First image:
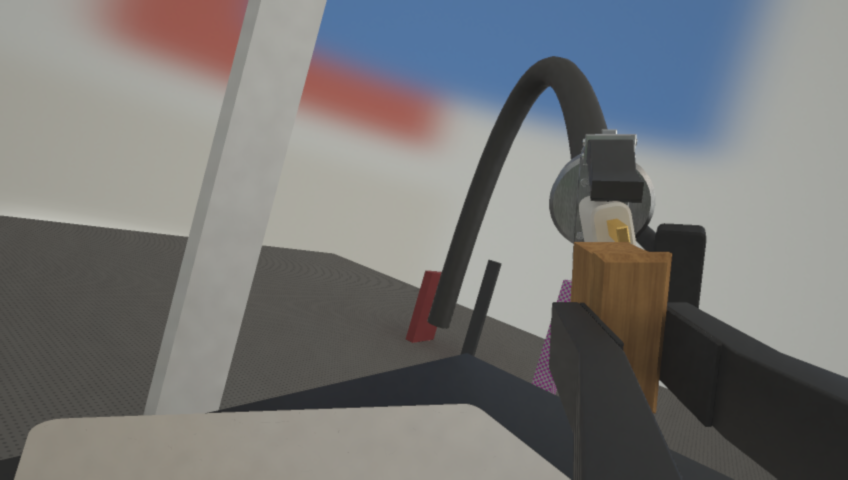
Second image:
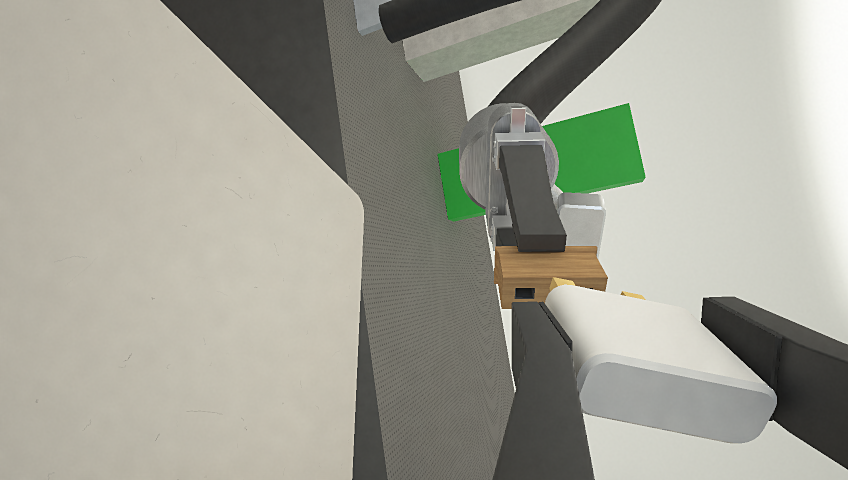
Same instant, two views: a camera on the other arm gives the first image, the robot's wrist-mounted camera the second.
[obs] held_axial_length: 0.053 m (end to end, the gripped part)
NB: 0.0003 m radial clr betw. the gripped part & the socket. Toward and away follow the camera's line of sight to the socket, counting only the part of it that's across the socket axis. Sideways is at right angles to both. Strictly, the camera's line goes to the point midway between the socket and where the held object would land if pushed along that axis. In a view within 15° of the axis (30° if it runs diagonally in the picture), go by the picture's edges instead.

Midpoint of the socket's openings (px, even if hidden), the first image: (595, 306)
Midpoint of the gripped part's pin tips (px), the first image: (628, 265)
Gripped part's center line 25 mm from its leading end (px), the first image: (613, 249)
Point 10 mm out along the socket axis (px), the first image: (585, 295)
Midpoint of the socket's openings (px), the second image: (553, 293)
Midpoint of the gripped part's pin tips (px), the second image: (594, 291)
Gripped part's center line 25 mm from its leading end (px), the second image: (624, 332)
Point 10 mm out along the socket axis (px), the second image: (558, 309)
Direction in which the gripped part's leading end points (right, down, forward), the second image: [0.06, -0.32, 0.94]
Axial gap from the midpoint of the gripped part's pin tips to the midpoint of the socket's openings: 28.0 mm
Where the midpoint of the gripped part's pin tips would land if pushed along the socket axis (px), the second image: (574, 247)
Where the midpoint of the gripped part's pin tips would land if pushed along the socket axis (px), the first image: (667, 288)

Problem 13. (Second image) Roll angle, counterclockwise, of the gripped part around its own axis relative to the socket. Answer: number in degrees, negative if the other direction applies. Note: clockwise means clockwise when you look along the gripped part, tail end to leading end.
-13

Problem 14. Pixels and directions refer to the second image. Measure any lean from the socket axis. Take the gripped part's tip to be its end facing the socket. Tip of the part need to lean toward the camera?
Yes

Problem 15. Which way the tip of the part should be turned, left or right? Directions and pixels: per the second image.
It should be turned to the right.

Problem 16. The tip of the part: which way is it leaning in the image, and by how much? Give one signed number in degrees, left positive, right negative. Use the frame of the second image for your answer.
5°

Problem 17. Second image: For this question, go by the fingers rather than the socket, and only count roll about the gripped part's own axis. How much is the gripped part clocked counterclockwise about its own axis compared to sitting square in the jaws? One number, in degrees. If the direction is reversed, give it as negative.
-13

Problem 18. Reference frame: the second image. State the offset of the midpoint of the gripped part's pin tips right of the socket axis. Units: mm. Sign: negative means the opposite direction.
13.4

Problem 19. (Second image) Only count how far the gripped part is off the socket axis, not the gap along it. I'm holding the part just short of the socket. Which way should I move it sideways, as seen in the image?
Left.

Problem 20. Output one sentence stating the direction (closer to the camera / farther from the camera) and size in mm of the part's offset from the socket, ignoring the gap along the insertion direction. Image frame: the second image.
The part is 16.8 mm closer to the camera.

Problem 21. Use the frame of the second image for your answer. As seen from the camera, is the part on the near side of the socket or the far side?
near
